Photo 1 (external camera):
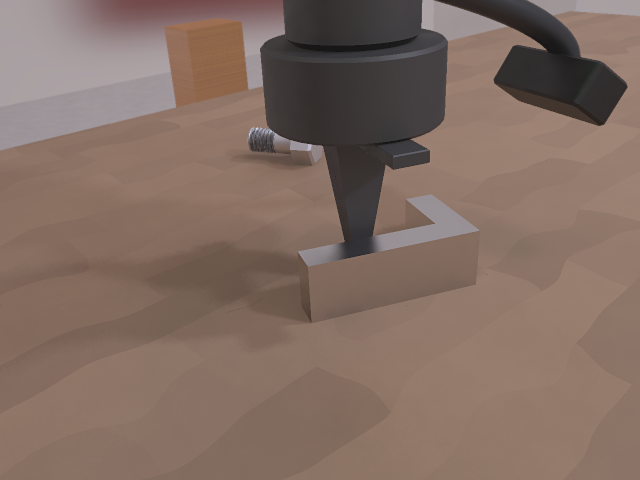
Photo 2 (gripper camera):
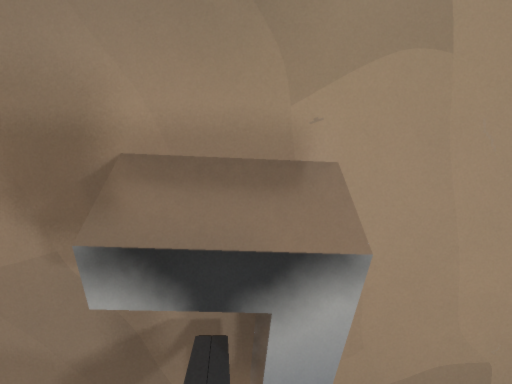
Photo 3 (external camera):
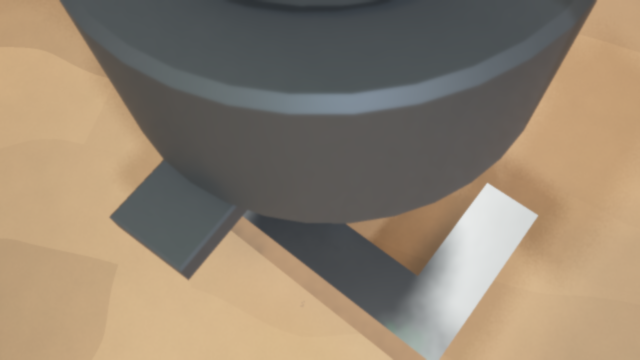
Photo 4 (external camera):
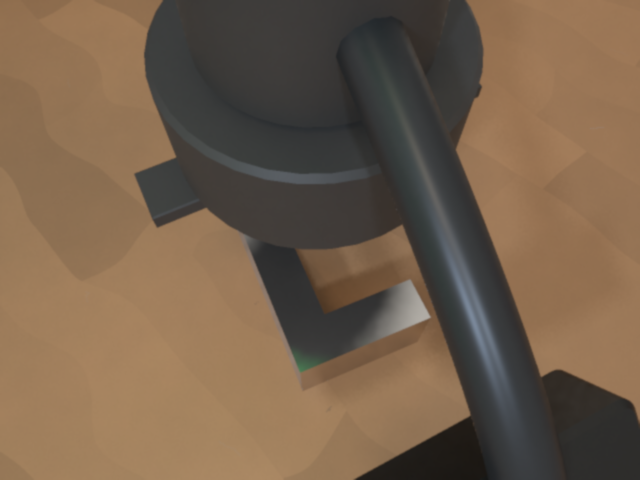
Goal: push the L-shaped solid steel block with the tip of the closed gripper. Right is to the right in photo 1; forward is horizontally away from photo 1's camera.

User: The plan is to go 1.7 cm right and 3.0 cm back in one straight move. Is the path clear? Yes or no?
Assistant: No
